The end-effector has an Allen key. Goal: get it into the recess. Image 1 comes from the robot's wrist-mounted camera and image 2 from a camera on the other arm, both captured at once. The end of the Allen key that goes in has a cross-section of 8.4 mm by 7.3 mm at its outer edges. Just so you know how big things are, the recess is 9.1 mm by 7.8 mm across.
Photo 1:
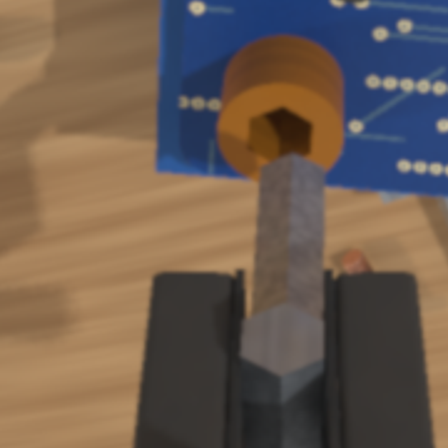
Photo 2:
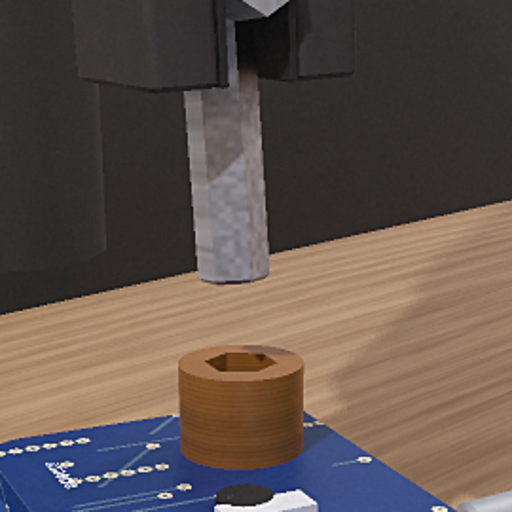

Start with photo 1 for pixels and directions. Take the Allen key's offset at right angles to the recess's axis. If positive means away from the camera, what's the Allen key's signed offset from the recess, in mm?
-2.2 mm

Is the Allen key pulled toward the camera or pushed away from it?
pulled

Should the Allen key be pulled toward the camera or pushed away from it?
pushed

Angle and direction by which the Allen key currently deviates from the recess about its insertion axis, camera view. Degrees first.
5° counterclockwise

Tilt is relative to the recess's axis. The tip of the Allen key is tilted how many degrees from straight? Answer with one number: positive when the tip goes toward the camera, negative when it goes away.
+6°

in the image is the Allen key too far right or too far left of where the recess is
too far right

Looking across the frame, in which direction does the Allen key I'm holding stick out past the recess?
To the right.

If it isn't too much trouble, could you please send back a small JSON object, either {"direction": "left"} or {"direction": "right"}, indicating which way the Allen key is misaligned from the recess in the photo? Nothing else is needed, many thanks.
{"direction": "right"}
